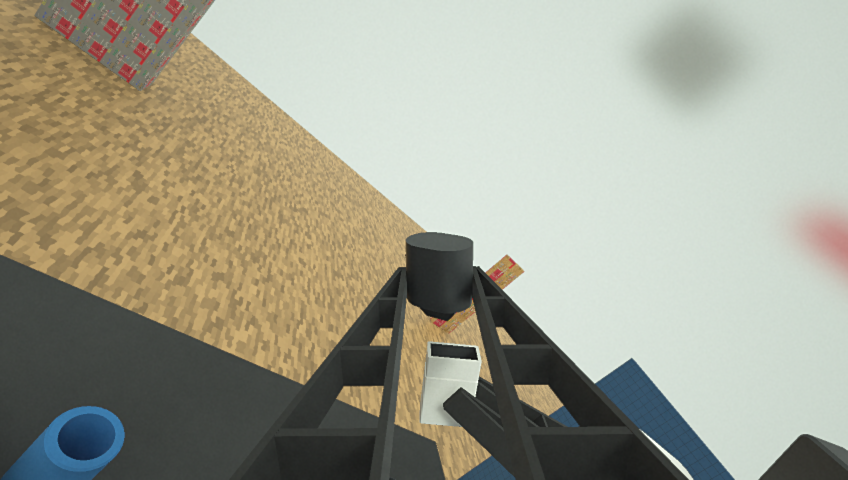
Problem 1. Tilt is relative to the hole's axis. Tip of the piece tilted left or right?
Right
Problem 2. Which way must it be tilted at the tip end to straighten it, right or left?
left
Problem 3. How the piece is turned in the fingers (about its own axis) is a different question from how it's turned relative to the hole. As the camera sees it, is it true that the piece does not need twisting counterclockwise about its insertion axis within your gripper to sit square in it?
No
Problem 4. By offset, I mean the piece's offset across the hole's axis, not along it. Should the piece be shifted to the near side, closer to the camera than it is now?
Yes
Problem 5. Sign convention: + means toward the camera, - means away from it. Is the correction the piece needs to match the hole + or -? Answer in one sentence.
The correction is +.
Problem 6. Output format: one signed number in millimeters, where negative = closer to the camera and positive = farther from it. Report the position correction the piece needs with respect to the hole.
-7.1
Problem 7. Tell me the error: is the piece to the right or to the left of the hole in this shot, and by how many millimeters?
To the left, 8.3 millimeters
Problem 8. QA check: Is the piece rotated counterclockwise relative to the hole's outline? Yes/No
No
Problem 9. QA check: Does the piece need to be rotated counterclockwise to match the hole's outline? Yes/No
Yes
